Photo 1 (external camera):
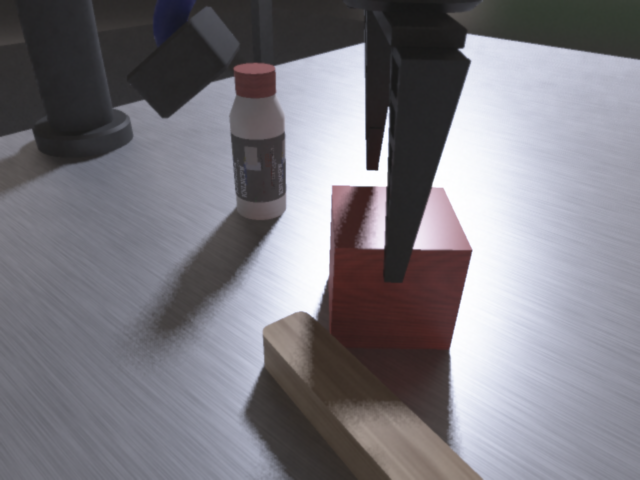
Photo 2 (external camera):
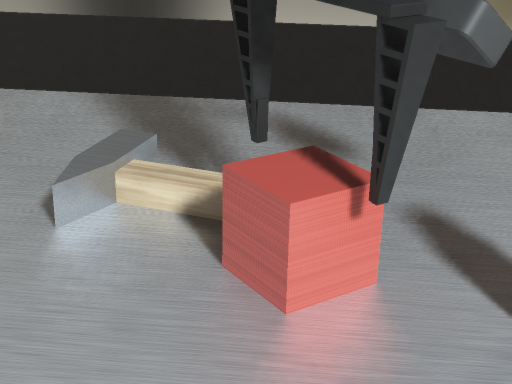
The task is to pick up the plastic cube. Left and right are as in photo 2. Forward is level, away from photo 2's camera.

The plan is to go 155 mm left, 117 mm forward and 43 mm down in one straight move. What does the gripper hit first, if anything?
The plastic cube
